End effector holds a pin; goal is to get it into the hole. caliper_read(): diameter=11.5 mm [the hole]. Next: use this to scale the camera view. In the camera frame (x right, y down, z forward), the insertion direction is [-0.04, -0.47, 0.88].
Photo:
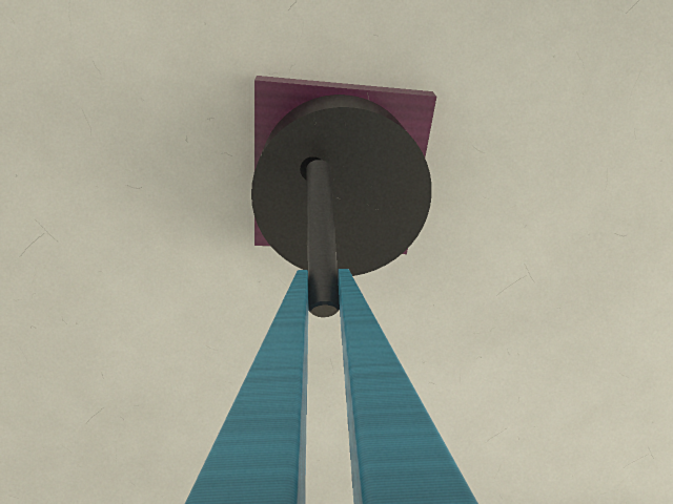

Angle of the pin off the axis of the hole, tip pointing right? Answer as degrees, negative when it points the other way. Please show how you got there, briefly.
Tip at (318,167)
50 mm back along its center line: (322,268)
If it were straight, that would be at (319,216)
The difference has a component of 3.5 px right
At about 3.08 px/mm, that's 3.5 / 3.08 = 1.1 mm
Its back end leans asin(1.1 / 50) = 1° that way, so its tip points left
Answer: -1
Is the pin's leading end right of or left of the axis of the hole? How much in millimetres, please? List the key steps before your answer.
Tip at (318,167), hole at (313,169)
Gap along the axis ≈ 11.4 mm
Pushed straight in, it lands at (318,159)
Its miss has a component of 5.5 px right
Scale that way ≈ 2.29 px/mm
Offset = 5.5 / 2.29 = 2.4 mm
Answer: right, 2.4 mm
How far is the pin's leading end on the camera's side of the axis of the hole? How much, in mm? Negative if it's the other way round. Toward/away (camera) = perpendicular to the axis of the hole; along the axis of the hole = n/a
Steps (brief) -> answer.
Tip at (318,167), hole at (313,169)
Gap along the axis ≈ 11.4 mm
Pushed straight in, it lands at (318,159)
Its miss has a component of 9.9 px closer to the camera
Scale that way ≈ 2.23 px/mm
Offset = 9.9 / 2.23 = 4.4 mm
Answer: +4.4
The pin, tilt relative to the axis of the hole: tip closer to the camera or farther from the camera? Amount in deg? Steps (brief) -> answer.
If it were straight, the pin would be seen about 17° from end-on
It's seen about 43° from end-on
Its back end leans 43 - 17 = 26° farther from the camera, so its tip points closer to the camera
Answer: closer, 26 degrees
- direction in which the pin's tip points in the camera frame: [-0.05, -0.80, 0.59]
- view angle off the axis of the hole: 18 degrees
